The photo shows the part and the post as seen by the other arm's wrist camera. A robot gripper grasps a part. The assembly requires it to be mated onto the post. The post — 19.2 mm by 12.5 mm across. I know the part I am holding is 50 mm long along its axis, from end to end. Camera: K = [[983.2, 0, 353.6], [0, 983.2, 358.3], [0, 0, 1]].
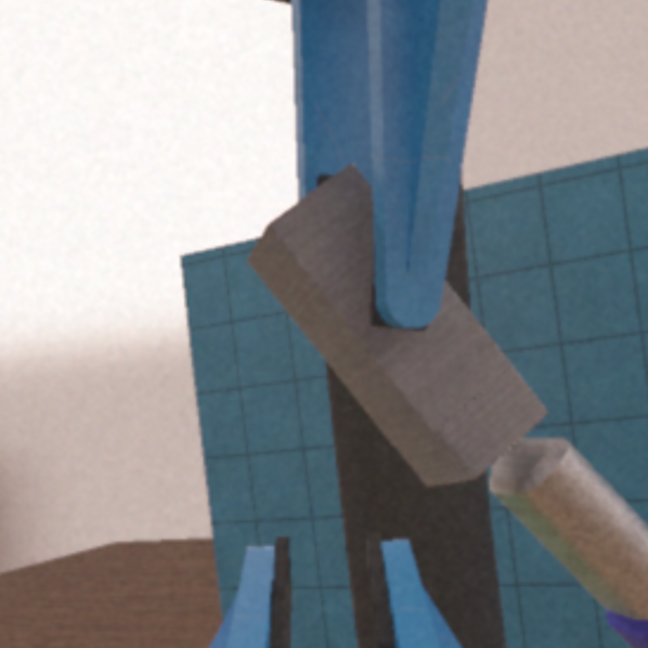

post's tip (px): (519, 457)
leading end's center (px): (485, 451)
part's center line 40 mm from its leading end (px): (334, 260)
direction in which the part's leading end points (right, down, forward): [0.62, 0.78, 0.02]
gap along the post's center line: 4.5 mm
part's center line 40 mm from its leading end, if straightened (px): (315, 276)
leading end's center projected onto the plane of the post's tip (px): (503, 470)
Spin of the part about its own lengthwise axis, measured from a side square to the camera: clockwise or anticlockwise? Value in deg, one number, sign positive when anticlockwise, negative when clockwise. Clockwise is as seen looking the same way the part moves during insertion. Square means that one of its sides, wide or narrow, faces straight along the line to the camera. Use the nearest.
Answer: 20.3
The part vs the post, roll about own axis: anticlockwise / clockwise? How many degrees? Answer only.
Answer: anticlockwise, 2.1 degrees
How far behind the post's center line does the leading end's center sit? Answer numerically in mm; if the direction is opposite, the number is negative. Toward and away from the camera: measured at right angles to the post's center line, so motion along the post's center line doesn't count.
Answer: 0.5
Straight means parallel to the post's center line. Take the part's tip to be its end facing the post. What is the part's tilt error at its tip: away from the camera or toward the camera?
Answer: The tip is off by 8.4° toward the camera.
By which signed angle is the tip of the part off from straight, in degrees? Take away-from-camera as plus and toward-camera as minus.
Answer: -8.4°
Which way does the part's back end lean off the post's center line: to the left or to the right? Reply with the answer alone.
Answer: right
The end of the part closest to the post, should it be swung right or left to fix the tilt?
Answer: It should be swung right.
